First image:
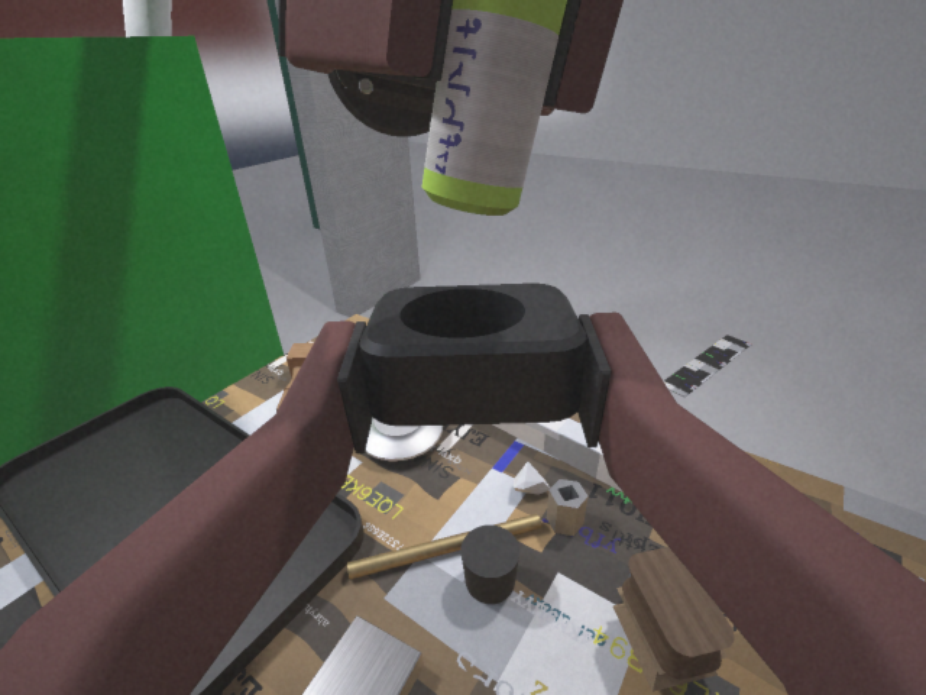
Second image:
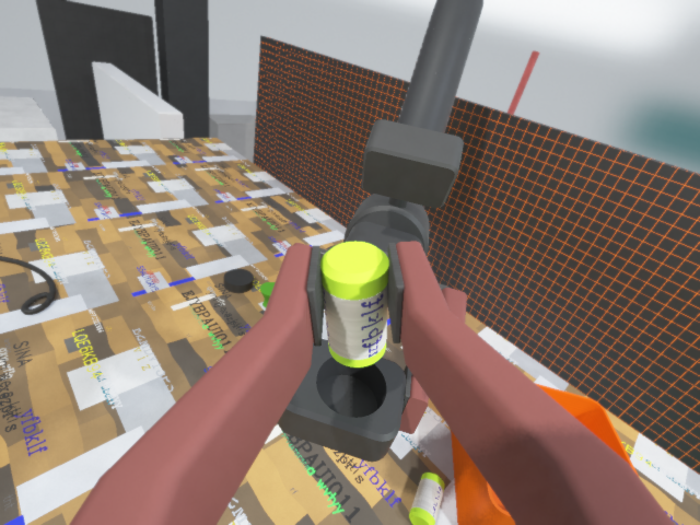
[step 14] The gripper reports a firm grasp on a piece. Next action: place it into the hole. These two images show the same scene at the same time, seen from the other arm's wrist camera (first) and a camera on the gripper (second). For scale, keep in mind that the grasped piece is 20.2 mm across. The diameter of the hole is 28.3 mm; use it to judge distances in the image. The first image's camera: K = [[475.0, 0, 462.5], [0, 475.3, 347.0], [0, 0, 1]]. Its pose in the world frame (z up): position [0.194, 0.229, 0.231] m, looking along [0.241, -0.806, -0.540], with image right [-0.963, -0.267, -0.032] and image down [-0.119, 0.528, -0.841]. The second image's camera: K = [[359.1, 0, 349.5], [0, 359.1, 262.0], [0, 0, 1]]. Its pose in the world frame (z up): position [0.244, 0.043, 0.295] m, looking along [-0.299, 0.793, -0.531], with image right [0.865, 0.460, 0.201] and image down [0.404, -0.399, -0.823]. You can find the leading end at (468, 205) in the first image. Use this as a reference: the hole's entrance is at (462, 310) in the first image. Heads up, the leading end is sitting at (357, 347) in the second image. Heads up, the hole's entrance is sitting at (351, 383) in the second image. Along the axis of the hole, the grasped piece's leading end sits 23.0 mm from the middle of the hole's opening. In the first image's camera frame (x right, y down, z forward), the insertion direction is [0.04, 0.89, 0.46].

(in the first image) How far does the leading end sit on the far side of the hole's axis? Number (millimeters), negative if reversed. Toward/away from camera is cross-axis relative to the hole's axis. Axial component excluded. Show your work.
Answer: The first image: leading end at (468, 205), hole at (462, 310)
The second image: leading end at (357, 347), hole at (351, 383)
Let g be the gap along the axis, d the offset away from the first image's camera, and s the offset to the right in the first image
s ≈ 2.2 mm
In the first image it looks 21.6 mm out along the axis: 0.92 g + 0.39 d = 21.6
In the second image it looks 11.9 mm out along the axis: 0.57 g - 0.82 d - 0.05 s = 11.9
Solving: g = 22.9 mm, d = 1.3 mm
So: 1.3
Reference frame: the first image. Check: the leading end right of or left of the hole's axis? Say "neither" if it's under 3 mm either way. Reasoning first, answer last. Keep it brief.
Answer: Leading end at (468, 205), hole at (462, 310)
Gap along the axis ≈ 23.0 mm
Pushed straight in, it lands at (471, 307)
Its miss has a component of 9.5 px right
Scale that way ≈ 4.38 px/mm
Offset = 9.5 / 4.38 = 2.2 mm
So: neither
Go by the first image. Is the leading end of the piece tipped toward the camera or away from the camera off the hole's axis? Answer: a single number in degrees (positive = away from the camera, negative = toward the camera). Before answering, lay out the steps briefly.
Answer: If it were straight, the piece would be seen about 79° from end-on
It's seen about 80° from end-on
Its back end leans 80 - 79 = 1° away from the camera, so its leading end points toward the camera
So: -1
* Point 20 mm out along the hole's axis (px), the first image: (458, 221)
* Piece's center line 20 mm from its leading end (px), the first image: (489, 98)
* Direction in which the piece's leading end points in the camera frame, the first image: [-0.19, 0.88, 0.44]
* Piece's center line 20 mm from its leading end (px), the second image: (355, 305)
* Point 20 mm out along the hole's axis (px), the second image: (362, 351)
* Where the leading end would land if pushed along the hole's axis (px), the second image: (345, 384)
